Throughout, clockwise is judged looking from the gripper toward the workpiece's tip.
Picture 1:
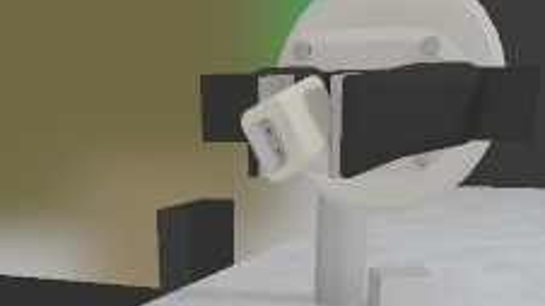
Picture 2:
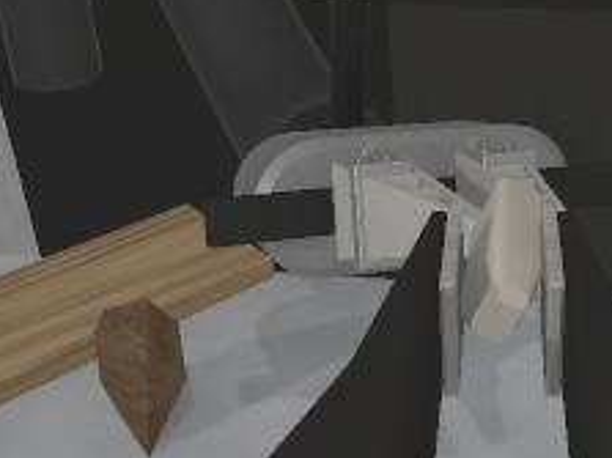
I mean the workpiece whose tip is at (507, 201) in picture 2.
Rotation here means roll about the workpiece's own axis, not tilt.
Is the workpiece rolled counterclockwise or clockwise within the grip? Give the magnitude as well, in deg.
26° clockwise

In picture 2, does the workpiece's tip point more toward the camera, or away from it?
away
